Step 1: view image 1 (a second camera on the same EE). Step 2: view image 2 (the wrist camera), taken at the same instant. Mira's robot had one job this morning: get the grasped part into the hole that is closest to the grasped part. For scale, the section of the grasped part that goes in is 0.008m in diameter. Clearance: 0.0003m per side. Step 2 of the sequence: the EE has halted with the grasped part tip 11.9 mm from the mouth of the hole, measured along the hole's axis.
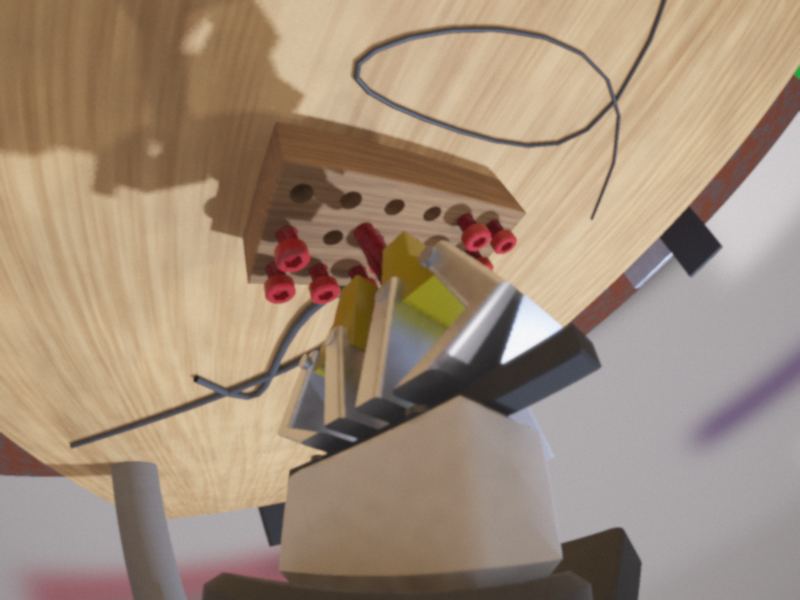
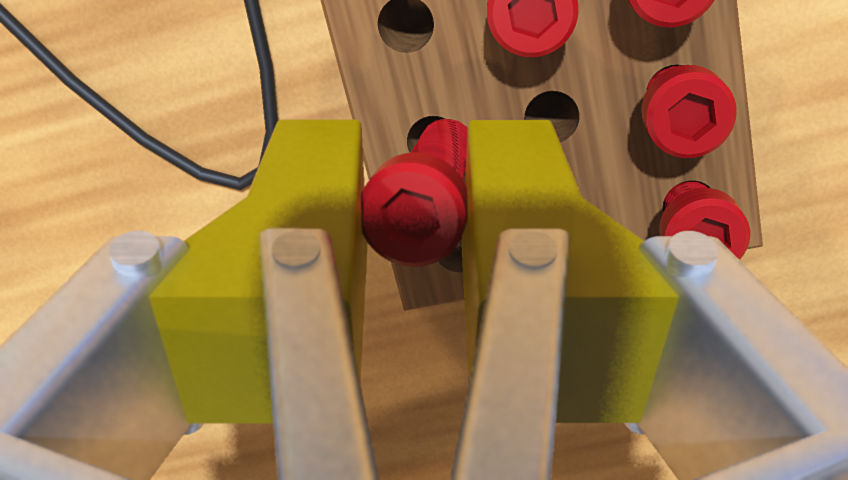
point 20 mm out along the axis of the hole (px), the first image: (367, 238)
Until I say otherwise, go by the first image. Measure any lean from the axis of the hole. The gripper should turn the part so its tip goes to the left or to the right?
So the tip goes to the right.
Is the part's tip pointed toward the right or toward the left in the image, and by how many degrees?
Toward the left, 6°
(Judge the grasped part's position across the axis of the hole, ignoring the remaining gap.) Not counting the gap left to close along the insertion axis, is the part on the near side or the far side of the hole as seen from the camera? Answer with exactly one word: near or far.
far
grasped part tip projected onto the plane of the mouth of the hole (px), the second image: (450, 121)
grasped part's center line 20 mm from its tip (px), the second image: (428, 182)
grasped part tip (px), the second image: (447, 144)
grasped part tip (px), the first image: (362, 230)
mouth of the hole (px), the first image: (351, 200)
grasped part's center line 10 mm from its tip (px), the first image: (374, 249)
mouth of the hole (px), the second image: (433, 141)
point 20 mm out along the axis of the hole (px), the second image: (425, 184)
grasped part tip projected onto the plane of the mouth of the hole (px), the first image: (353, 208)
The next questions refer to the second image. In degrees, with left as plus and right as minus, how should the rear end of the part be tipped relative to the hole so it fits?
-5°
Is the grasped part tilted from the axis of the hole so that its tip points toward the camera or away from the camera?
away
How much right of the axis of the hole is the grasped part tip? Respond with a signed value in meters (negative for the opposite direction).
0.0021
